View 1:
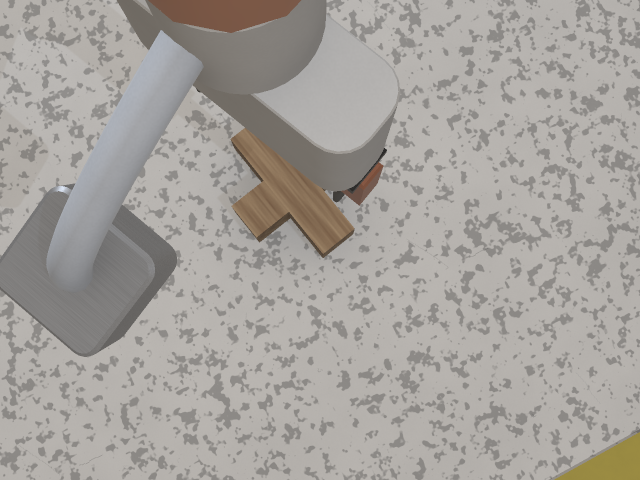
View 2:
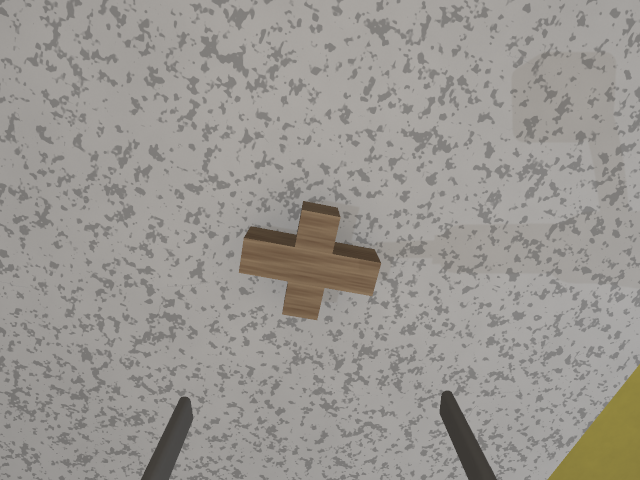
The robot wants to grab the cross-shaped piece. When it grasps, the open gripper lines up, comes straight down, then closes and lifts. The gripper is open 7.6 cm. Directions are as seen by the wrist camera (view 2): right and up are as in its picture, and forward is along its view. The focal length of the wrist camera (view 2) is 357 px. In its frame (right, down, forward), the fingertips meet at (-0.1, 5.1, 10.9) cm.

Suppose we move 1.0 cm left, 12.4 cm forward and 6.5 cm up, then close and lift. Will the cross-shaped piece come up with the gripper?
Yes.

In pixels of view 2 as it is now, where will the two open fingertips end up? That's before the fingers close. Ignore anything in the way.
(244, 219) and (360, 217)

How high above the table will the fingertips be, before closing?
0.8 cm
